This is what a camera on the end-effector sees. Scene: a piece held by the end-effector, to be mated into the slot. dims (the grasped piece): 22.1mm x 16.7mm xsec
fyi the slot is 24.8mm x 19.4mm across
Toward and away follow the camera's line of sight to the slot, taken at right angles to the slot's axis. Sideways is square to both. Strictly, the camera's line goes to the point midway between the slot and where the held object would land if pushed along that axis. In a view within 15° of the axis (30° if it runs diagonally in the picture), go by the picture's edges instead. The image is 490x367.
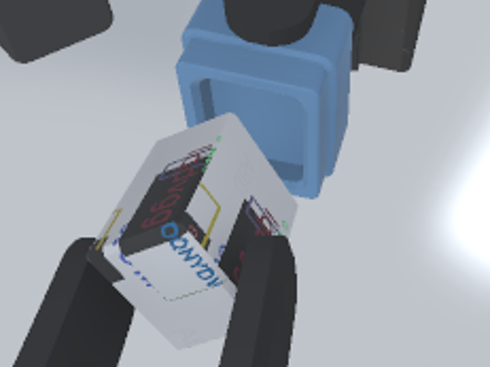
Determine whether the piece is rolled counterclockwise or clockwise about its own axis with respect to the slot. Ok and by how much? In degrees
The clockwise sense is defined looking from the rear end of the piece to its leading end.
counterclockwise, 33°
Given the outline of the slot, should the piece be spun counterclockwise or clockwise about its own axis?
clockwise
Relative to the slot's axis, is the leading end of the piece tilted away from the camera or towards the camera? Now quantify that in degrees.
away, 15°
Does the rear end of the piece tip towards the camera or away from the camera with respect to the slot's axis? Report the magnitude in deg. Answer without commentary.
towards, 15°
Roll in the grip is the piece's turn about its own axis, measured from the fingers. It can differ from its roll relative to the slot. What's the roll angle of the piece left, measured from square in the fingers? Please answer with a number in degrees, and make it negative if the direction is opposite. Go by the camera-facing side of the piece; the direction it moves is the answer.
21
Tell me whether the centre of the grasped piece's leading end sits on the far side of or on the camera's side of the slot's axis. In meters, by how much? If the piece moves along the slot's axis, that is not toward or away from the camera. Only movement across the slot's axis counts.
camera's side, 0.005 m
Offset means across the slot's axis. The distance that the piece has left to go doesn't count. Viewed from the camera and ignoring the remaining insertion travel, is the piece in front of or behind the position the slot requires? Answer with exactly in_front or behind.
in_front
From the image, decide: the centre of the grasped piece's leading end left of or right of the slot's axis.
left
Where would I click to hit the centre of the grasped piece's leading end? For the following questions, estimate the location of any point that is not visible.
[230, 173]
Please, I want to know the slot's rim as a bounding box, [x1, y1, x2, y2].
[195, 80, 302, 188]
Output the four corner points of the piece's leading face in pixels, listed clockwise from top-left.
[162, 142], [232, 114], [294, 202], [228, 226]
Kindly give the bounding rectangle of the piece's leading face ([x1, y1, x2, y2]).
[162, 114, 294, 226]
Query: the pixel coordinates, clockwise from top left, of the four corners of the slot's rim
[195, 80], [300, 102], [302, 188], [211, 169]
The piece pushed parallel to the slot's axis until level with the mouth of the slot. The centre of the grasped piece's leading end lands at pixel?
[252, 121]
